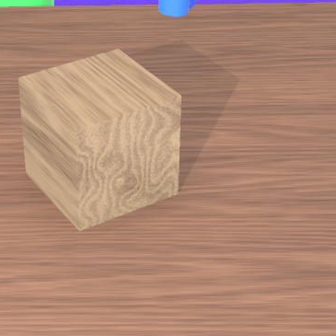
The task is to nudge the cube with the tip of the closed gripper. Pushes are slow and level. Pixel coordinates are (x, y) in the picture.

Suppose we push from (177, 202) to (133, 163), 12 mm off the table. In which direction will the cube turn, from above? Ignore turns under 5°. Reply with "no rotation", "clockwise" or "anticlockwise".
anticlockwise
